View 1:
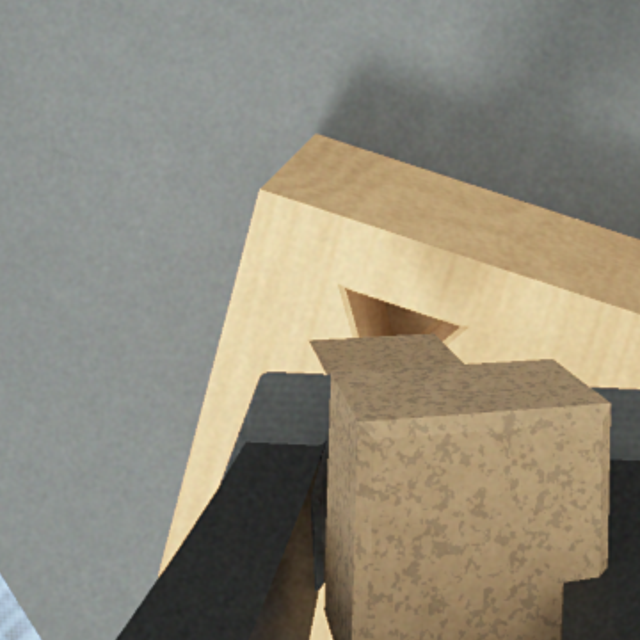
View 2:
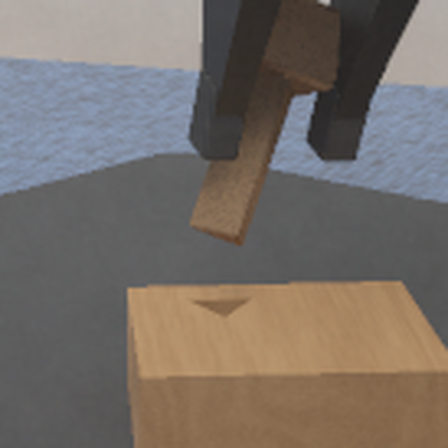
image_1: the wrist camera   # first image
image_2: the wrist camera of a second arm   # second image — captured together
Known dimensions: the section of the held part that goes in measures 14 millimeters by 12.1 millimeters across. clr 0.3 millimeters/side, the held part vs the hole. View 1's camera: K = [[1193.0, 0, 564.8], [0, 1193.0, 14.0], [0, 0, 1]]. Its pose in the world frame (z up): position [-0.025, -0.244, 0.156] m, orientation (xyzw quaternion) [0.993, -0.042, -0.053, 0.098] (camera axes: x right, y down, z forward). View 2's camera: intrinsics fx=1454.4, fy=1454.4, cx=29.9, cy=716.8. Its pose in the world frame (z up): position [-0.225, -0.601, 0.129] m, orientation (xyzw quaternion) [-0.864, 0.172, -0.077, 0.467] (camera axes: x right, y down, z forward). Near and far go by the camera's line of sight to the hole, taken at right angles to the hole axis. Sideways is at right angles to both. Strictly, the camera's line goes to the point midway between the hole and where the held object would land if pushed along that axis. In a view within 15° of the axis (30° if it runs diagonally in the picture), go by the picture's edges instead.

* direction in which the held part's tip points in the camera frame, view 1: [-0.32, 0.03, 0.95]
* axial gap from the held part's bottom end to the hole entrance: 14 mm

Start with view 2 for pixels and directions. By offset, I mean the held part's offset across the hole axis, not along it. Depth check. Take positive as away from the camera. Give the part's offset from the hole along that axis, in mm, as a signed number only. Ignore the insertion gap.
+3

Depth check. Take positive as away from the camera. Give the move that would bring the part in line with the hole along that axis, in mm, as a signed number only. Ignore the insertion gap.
-3
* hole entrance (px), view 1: (392, 340)

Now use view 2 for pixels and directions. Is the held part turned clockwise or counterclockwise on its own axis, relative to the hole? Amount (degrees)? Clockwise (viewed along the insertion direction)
14° counterclockwise
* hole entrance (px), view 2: (221, 303)

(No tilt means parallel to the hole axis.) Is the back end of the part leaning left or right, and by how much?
Right, 17°

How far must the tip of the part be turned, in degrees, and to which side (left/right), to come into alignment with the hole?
17 degrees, right
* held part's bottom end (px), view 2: (222, 237)
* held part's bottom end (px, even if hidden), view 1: (370, 372)
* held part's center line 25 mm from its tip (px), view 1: (416, 441)

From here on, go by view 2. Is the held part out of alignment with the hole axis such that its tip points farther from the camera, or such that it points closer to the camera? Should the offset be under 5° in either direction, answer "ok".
closer

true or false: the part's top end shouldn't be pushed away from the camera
true
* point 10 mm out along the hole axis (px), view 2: (223, 259)
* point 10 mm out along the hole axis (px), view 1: (372, 380)
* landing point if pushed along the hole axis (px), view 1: (399, 316)
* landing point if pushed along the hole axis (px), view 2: (219, 298)
